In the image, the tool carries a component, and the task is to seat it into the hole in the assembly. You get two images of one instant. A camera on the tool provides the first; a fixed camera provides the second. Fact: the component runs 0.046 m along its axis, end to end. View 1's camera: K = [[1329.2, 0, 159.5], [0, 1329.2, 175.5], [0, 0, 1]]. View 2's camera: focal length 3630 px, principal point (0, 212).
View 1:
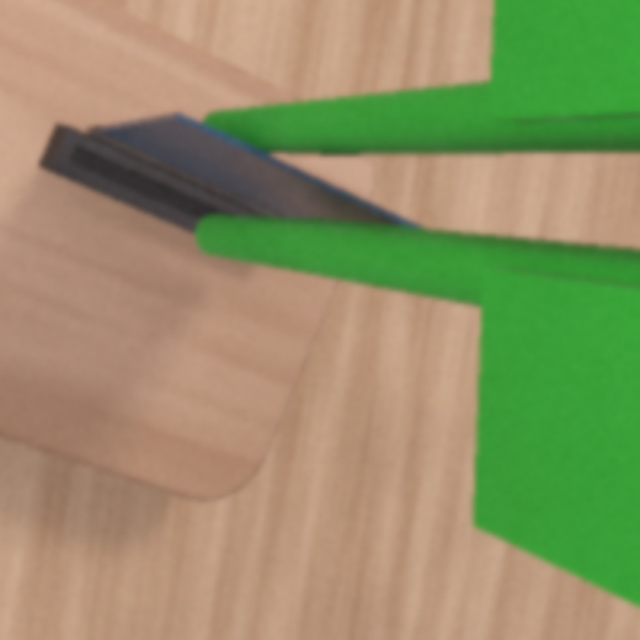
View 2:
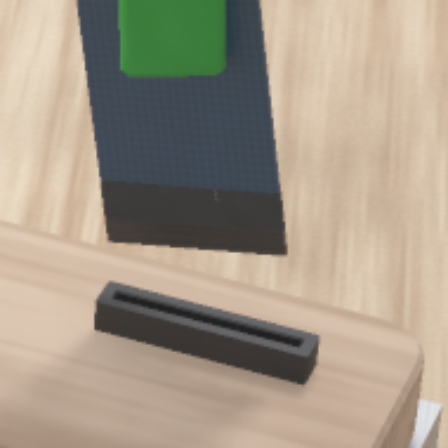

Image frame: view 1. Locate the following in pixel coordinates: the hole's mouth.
(173, 198)
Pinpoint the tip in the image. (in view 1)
(192, 180)
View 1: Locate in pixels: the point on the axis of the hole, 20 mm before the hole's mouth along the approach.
(245, 223)
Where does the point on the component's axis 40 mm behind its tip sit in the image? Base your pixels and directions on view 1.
(303, 184)
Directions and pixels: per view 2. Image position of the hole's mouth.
(207, 318)
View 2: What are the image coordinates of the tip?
(197, 247)
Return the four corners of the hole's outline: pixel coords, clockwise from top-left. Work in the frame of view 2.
(117, 290), (302, 339), (298, 346), (112, 297)
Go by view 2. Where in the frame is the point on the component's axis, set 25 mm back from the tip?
(178, 91)
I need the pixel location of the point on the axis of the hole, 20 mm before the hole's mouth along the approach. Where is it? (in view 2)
(217, 202)
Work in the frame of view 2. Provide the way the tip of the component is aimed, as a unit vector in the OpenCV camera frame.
[0.13, 0.88, 0.45]
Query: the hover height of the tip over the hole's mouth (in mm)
10 mm
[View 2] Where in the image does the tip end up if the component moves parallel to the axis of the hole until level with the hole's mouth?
(191, 304)
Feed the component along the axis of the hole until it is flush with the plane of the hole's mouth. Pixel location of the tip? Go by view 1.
(159, 170)
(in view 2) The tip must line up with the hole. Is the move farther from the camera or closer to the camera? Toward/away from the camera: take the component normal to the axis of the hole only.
Closer
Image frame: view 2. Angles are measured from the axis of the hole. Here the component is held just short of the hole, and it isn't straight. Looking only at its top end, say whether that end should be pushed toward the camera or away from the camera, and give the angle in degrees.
Toward the camera, 5.4°
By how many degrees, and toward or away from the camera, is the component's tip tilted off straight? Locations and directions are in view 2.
5.4 degrees, toward the camera.
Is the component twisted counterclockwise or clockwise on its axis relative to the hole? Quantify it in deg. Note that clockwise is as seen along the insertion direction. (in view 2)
Clockwise, 1.3°
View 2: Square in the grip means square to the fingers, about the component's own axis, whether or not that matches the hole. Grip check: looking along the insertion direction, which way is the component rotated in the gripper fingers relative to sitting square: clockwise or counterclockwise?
Clockwise
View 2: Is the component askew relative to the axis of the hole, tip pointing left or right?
Right
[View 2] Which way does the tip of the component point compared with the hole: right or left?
Right
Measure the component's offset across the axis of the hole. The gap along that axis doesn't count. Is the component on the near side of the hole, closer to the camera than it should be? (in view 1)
Yes
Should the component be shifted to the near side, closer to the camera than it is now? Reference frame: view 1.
No
